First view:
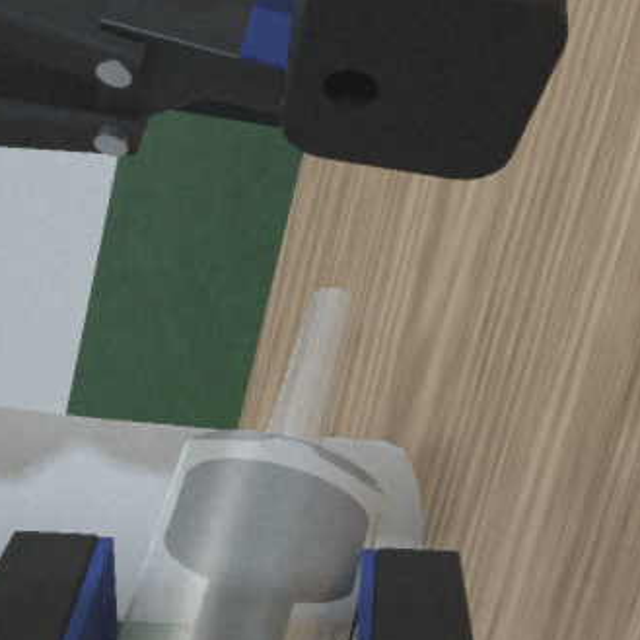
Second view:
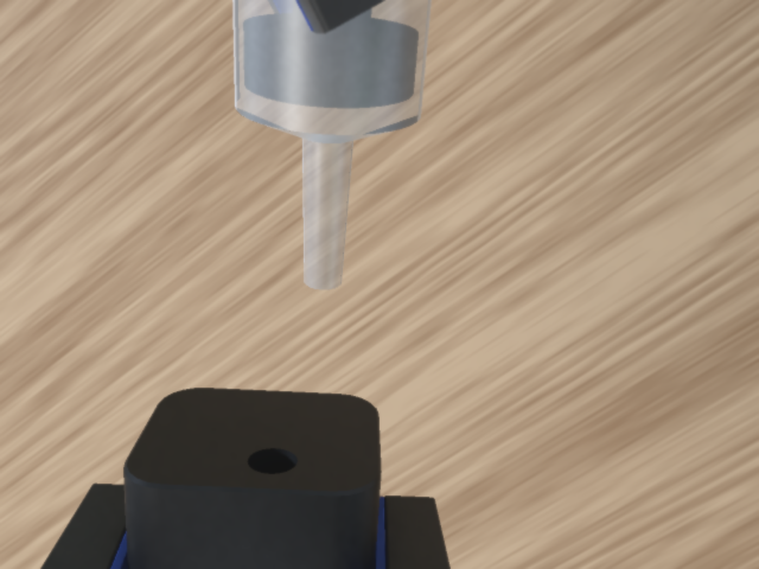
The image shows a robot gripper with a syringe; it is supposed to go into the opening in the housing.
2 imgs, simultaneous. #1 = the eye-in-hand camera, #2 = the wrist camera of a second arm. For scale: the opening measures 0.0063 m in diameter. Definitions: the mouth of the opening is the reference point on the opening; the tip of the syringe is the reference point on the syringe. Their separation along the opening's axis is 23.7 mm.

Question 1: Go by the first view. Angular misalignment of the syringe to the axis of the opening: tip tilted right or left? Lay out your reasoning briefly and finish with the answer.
Tip at [334, 299]
30 mm back along its center line: [255, 576]
If it were straight, that would be at [311, 587]
The difference has a component of 56.9 px left
At about 11.21 px/mm, that's 56.9 / 11.21 = 5.1 mm
Its tail end leans asin(5.1 / 30) = 10° that way, so its tip points right
Final answer: Right

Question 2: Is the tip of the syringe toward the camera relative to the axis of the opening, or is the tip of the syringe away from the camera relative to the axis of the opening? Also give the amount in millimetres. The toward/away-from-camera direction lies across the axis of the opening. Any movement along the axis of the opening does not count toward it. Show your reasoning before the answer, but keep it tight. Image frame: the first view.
The first view: tip at [334, 299], opening at [350, 89]
The second view: tip at [323, 281], opening at [272, 460]
Let g be the gap along the axis, d the offset away from the first view's camera, and s the offset to the right in the first view
s ≈ 0.2 mm
In the first view it looks 21.7 mm out along the axis: 0.77 g + 0.64 d = 21.7
In the second view it looks 5.5 mm across the axis (right is positive): 1.0 d - 0.03 s = 5.5
Solving: g = 23.6 mm, d = 5.5 mm
Final answer: Away, 5.5 mm

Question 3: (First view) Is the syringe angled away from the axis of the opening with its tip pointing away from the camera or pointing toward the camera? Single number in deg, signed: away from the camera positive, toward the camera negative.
1
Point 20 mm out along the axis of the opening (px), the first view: [338, 240]
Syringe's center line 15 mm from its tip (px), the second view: [327, 158]
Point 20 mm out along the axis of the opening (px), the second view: [275, 311]
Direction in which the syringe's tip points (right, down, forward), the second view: [-0.06, 0.89, 0.46]
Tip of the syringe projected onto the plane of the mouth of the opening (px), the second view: [316, 459]
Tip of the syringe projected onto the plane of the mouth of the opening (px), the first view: [349, 120]
